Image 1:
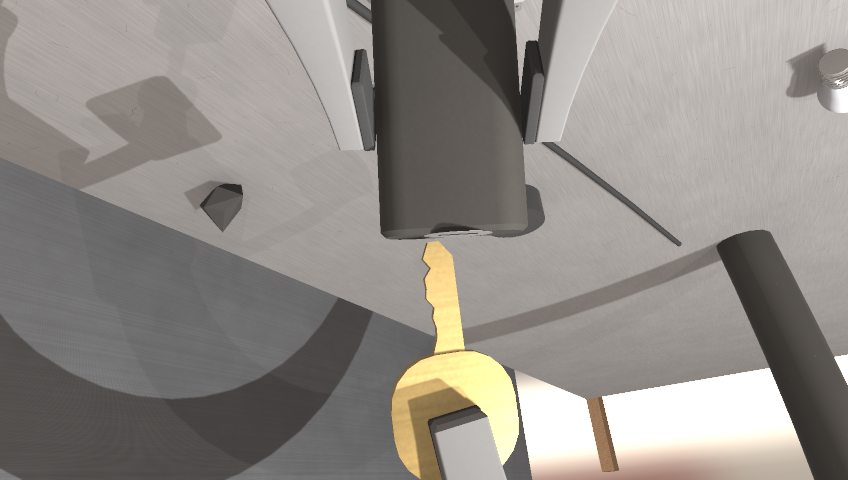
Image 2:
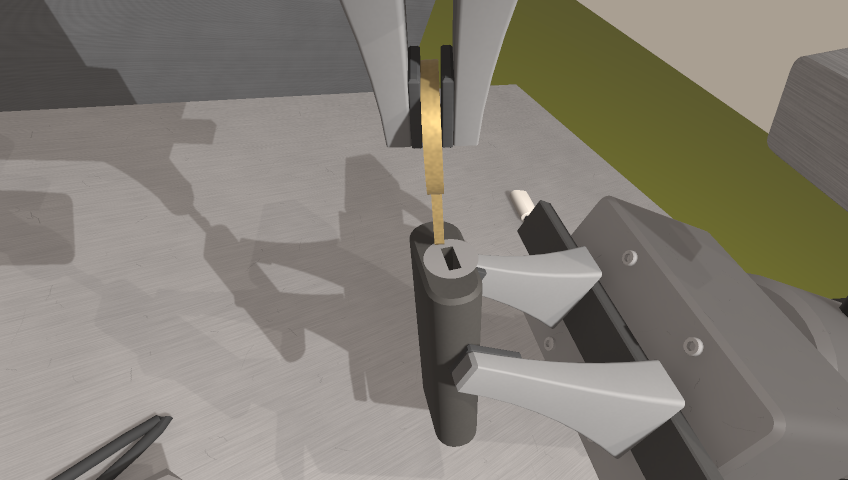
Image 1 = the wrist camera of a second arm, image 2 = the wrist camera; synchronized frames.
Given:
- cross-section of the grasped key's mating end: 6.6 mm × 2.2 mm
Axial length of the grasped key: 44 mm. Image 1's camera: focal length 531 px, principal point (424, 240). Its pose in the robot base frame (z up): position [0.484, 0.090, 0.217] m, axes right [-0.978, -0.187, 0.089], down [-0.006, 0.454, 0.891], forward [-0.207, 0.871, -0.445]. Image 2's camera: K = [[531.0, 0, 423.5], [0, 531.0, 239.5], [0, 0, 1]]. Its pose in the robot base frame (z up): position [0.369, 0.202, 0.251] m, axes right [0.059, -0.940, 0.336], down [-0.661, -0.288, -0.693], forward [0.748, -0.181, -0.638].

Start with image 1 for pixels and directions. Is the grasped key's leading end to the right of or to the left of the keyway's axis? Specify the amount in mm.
4.9 mm left
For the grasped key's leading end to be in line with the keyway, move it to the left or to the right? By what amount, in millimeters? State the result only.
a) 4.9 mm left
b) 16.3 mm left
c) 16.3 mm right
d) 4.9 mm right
d
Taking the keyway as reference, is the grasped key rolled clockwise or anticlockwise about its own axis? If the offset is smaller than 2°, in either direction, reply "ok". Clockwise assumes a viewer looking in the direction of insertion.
clockwise
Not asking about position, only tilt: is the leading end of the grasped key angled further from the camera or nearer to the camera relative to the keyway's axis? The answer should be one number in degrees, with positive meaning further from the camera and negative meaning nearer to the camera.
-2
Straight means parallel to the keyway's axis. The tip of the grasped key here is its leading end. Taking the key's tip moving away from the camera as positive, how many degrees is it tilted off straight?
-2°
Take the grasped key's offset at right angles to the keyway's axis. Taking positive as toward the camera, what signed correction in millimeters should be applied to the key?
+1.5 mm
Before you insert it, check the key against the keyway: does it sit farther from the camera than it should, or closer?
Farther
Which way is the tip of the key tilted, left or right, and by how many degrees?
Left, 5 degrees
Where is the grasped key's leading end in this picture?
(432, 242)
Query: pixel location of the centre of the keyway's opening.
(458, 234)
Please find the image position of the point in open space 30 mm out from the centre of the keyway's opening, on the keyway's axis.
(466, 400)
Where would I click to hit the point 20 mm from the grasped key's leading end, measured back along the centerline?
(445, 349)
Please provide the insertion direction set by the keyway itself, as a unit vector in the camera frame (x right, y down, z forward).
[-0.05, -1.00, 0.07]
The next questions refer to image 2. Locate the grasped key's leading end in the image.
(439, 241)
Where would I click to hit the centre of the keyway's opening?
(450, 258)
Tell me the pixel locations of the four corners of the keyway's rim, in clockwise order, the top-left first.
(440, 248), (452, 246), (461, 268), (449, 270)
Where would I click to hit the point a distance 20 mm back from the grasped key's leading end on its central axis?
(435, 176)
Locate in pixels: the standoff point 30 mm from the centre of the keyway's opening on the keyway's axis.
(448, 146)
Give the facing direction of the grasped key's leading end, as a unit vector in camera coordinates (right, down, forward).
[0.06, 0.67, 0.74]
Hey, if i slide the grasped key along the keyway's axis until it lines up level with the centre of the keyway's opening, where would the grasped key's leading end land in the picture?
(439, 244)
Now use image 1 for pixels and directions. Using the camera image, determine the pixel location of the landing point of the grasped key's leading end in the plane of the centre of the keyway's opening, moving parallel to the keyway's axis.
(431, 236)
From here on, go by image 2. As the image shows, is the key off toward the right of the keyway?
No
